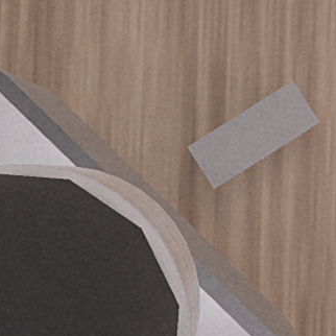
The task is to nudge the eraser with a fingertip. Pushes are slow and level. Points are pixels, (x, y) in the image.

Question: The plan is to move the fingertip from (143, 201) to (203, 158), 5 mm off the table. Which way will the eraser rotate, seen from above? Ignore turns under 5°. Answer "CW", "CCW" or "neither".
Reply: neither
